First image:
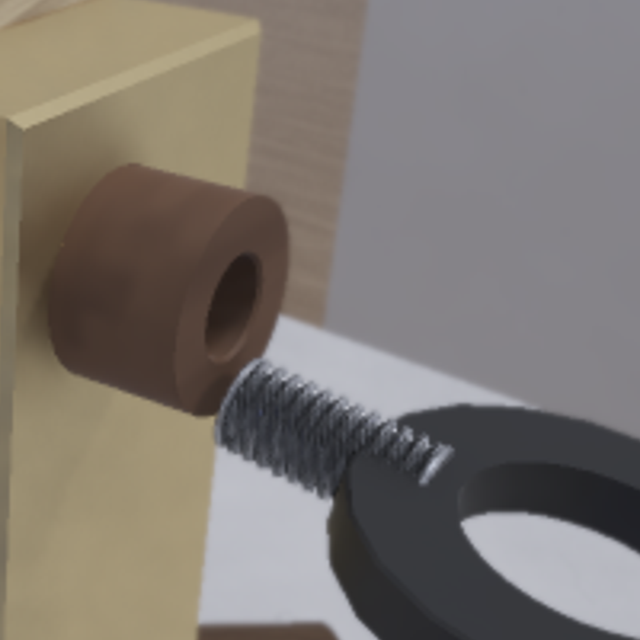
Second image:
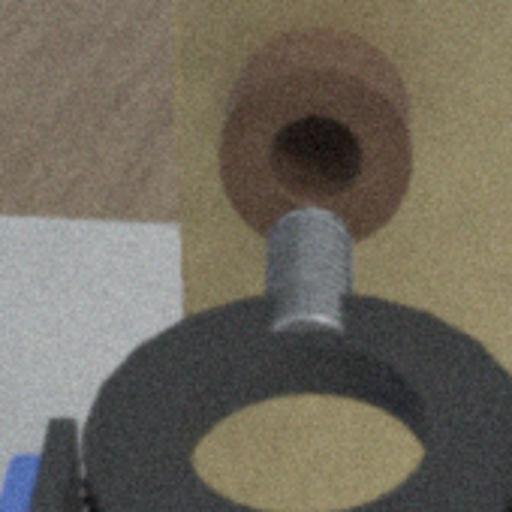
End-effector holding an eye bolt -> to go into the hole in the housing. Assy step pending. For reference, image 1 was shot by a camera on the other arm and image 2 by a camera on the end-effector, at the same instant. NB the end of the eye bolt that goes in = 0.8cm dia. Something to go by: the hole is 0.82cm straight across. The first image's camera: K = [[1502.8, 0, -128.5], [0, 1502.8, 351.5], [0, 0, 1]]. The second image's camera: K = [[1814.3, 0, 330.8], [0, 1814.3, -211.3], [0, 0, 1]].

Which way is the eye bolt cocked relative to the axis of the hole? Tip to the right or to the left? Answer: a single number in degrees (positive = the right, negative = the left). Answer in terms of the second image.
-2

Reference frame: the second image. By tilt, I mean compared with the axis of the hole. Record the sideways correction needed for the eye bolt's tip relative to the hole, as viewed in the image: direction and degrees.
Right, 2°

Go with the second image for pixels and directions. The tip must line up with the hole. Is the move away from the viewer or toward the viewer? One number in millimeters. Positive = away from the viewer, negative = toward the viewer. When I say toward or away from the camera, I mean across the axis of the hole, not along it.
-7

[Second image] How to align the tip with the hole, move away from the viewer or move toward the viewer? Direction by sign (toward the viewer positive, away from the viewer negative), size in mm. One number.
7

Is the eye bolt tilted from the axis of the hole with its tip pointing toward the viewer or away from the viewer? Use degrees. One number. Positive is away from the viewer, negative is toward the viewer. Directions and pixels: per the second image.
-9
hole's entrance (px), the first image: (234, 308)
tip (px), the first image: (237, 401)
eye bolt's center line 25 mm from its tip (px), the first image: (554, 556)
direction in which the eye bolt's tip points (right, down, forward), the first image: [-0.77, -0.42, 0.49]
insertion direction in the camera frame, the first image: [-0.76, -0.28, 0.59]
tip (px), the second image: (309, 243)
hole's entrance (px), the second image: (315, 160)
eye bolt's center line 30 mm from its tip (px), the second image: (306, 476)
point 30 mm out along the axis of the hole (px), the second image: (301, 317)
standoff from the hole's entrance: 1 mm
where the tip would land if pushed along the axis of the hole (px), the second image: (310, 237)
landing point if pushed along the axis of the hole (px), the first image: (222, 395)
